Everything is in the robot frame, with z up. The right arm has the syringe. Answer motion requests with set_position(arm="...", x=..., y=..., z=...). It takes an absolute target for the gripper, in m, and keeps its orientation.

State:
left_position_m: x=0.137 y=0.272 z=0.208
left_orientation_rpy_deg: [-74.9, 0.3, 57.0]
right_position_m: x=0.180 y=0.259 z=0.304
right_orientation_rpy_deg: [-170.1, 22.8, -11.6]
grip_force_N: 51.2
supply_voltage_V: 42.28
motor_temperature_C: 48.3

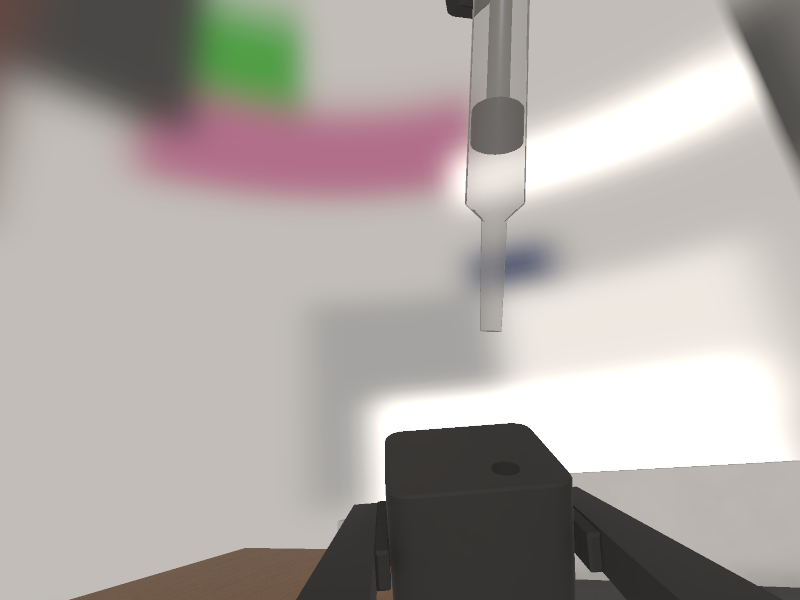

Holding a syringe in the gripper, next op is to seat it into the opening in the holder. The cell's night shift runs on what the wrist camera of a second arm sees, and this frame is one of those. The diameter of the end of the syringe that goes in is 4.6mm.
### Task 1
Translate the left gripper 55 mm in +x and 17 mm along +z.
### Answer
set_position(arm="left", x=0.192, y=0.272, z=0.225)
